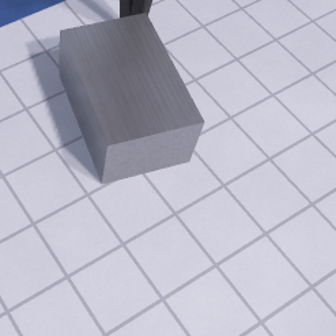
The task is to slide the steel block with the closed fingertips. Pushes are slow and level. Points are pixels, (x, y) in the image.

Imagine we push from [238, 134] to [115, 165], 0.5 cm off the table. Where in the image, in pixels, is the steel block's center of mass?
[124, 96]

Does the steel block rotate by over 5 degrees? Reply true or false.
true
